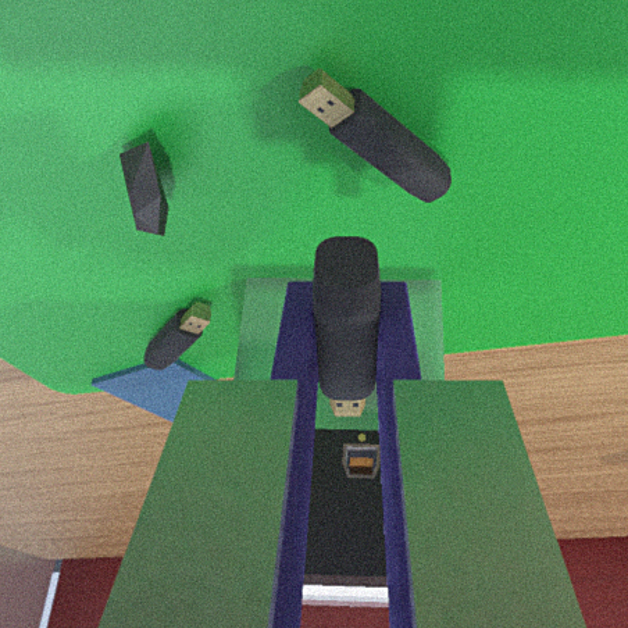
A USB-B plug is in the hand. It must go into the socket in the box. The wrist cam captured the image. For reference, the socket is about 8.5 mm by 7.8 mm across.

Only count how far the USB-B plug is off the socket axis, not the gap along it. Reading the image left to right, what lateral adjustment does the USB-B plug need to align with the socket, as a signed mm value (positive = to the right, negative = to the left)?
+2.5 mm
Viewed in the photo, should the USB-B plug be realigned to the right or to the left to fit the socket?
Right
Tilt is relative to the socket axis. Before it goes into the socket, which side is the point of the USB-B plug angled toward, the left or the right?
It's angled toward the left.
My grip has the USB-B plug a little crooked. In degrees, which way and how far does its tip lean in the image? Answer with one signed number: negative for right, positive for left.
2°
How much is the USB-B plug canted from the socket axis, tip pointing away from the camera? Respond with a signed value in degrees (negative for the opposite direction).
-5
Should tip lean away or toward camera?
away
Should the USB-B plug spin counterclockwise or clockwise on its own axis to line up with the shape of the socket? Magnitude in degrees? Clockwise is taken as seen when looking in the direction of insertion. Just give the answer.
2° clockwise
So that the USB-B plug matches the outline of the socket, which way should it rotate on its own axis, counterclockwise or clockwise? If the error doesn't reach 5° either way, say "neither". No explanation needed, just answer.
neither
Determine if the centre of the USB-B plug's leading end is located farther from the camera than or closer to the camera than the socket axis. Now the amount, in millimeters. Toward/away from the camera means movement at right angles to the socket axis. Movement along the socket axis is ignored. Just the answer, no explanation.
0.9 mm farther
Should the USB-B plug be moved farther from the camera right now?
No
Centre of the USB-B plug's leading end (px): (347, 402)
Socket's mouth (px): (361, 460)
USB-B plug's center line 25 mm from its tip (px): (347, 342)
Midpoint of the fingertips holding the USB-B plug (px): (347, 329)
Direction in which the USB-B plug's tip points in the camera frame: [0.00, 0.60, 0.80]
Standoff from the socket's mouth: 39.3 mm
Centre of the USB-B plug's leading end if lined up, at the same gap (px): (358, 405)
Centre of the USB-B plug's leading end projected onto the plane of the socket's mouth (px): (352, 458)
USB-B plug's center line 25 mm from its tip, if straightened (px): (343, 352)
